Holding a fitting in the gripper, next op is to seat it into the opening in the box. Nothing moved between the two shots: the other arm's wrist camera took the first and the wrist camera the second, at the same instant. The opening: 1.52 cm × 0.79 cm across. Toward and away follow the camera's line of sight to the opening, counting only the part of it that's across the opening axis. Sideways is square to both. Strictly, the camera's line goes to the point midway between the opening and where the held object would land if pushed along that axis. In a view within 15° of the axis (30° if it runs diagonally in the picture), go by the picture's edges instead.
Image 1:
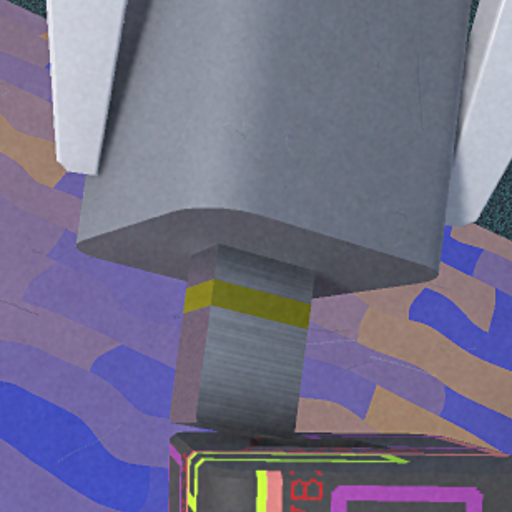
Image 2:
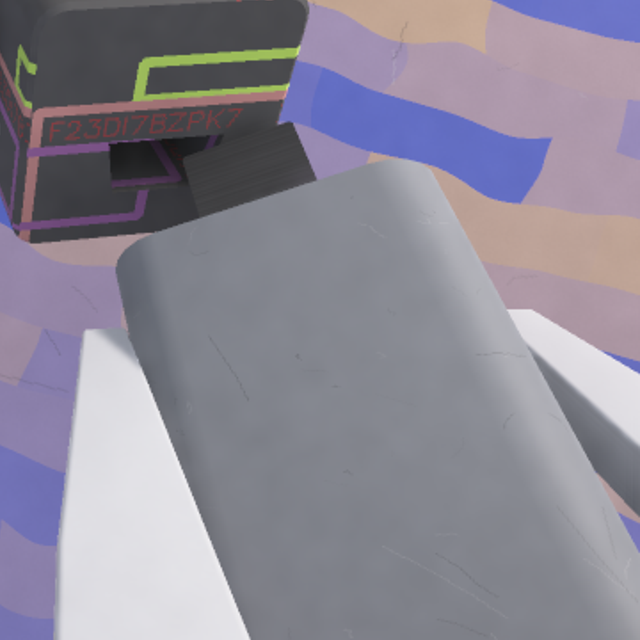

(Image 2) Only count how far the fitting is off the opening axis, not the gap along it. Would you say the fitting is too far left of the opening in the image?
No
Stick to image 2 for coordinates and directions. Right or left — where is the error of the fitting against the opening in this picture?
Right
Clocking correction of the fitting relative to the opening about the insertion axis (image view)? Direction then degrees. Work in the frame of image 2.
CW 28 deg
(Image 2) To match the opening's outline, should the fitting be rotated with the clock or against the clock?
with
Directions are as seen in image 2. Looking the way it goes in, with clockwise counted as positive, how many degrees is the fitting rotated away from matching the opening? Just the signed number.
-28
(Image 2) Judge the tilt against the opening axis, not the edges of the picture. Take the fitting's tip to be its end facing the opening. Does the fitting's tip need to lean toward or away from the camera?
It needs to lean away from the camera.
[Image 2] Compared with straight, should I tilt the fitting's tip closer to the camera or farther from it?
Farther from the camera.
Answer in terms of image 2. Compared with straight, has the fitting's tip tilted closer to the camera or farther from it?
Closer to the camera.
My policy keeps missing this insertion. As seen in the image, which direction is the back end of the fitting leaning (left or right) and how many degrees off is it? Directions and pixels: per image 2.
Left, 11 degrees
